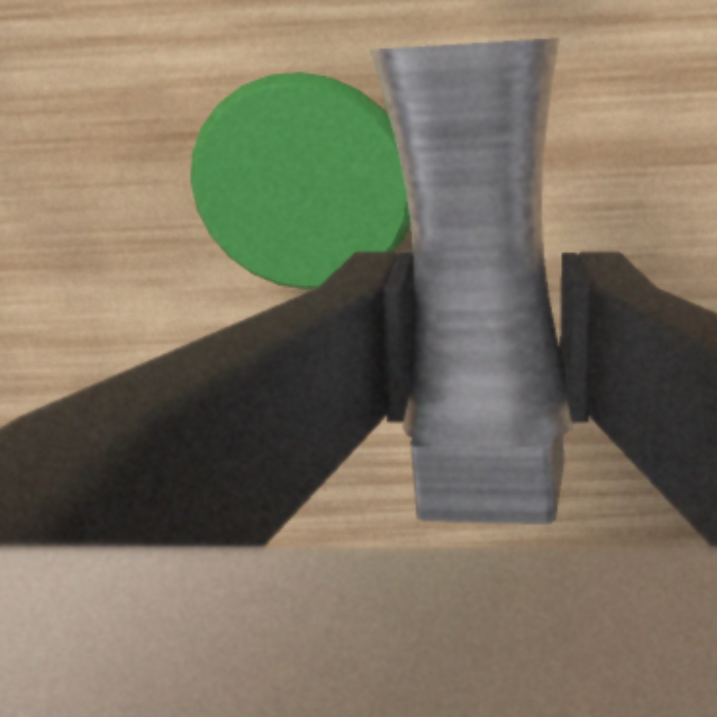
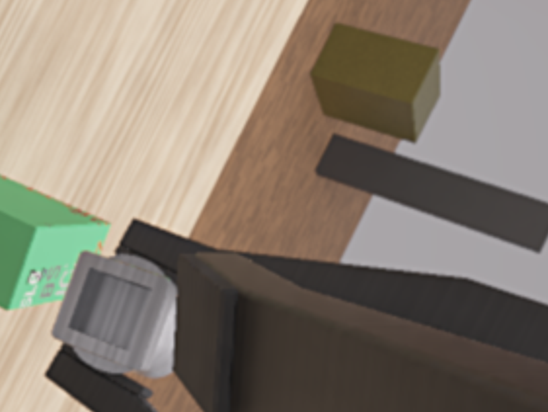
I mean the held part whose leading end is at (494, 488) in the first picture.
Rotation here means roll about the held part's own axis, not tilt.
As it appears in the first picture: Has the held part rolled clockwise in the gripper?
yes
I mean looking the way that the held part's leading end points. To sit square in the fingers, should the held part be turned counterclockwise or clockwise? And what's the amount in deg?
9° counterclockwise
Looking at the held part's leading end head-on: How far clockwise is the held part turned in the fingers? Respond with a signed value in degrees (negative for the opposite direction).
-9
